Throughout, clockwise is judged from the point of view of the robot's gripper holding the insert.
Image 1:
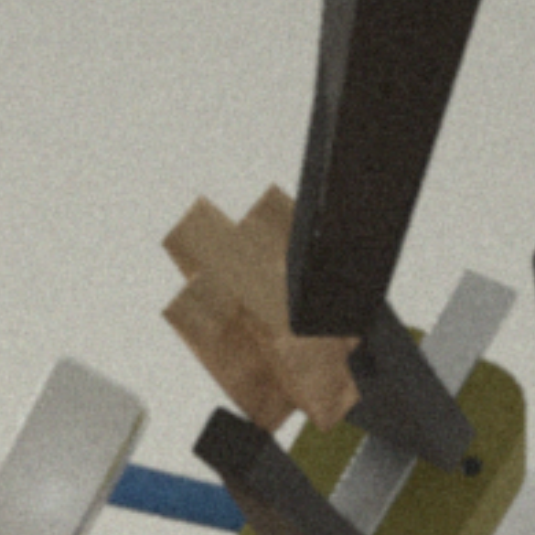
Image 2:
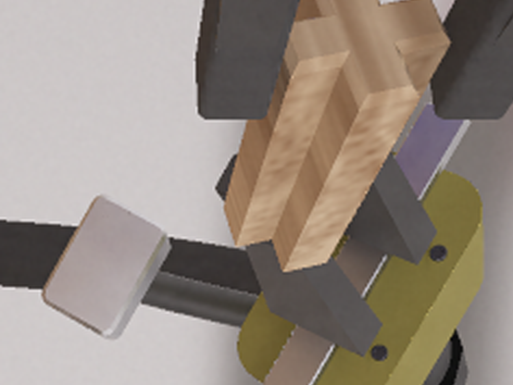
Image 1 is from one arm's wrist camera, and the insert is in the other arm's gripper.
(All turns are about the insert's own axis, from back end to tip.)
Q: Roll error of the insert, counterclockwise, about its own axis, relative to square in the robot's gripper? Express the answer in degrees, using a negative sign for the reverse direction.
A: +13.6
